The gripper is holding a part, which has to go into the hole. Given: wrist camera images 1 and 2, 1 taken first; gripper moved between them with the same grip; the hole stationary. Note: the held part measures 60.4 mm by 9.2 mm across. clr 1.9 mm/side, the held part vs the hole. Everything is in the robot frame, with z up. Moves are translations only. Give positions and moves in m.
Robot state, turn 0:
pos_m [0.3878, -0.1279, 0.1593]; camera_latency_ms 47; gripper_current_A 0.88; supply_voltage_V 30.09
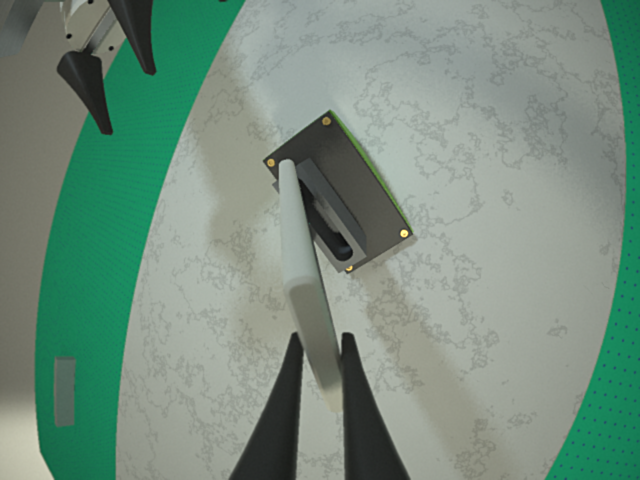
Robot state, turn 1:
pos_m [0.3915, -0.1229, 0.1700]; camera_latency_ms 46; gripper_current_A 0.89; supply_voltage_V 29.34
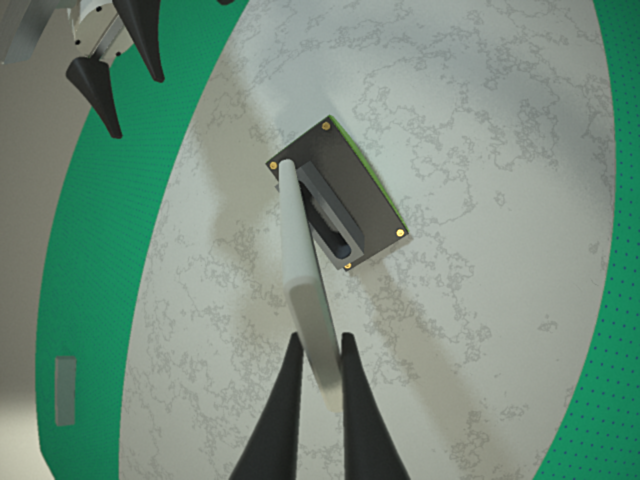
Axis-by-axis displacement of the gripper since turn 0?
[0.0037, 0.0050, 0.0107]
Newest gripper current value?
0.89 A
